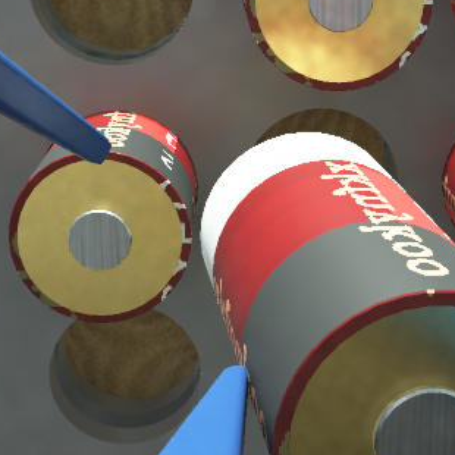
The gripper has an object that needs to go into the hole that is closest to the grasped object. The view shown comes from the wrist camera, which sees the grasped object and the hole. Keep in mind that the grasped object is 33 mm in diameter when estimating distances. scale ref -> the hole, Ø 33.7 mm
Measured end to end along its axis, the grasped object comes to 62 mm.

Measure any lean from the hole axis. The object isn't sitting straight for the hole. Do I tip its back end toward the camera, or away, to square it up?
Toward
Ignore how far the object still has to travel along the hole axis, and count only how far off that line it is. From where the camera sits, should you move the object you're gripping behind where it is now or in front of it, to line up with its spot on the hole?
Behind
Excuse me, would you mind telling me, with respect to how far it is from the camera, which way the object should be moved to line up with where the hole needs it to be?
Farther from the camera
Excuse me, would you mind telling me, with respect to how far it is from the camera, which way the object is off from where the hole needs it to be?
Too near the camera
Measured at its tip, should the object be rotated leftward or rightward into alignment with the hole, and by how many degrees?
Rightward, 7°
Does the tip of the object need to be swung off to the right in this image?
Yes.
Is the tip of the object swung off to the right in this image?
No.
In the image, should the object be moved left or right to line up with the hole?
Right
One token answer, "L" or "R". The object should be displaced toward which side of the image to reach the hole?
R
